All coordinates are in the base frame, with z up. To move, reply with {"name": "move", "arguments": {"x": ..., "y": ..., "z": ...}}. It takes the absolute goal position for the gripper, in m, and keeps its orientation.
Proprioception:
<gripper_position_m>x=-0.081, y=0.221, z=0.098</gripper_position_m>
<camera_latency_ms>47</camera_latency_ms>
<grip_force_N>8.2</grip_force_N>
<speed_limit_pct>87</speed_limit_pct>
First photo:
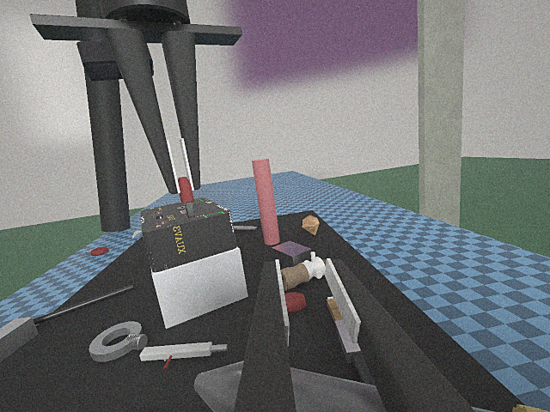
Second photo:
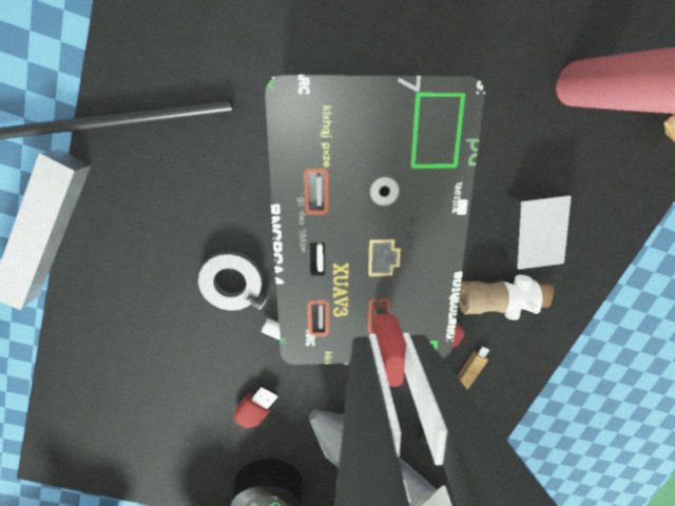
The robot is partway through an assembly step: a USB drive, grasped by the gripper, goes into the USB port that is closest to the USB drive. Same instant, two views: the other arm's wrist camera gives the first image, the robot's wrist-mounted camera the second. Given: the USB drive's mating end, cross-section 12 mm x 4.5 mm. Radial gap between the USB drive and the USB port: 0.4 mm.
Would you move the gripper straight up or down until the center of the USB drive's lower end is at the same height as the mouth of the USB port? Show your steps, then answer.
Now at x=-0.081, y=0.221, z=0.098
Move by x=0.000, y=0.000, z=-0.001
x: -0.081 + 0.000 = -0.081
y: 0.221 + 0.000 = 0.221
z: 0.098 - 0.001 = 0.097
So: {"name": "move", "arguments": {"x": -0.081, "y": 0.221, "z": 0.097}}
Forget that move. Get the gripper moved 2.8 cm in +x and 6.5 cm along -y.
{"name": "move", "arguments": {"x": -0.053, "y": 0.156, "z": 0.098}}
